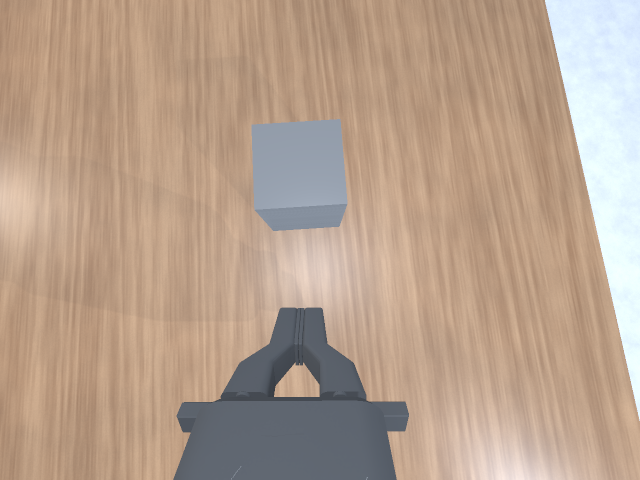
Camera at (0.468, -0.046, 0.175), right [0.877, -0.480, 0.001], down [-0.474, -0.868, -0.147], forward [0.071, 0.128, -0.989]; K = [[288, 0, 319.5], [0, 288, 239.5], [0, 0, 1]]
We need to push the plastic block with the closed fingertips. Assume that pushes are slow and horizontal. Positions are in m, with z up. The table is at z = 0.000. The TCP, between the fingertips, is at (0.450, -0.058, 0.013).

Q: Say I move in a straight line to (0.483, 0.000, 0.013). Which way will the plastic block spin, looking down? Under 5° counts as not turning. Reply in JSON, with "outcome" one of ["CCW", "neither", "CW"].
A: {"outcome": "neither"}
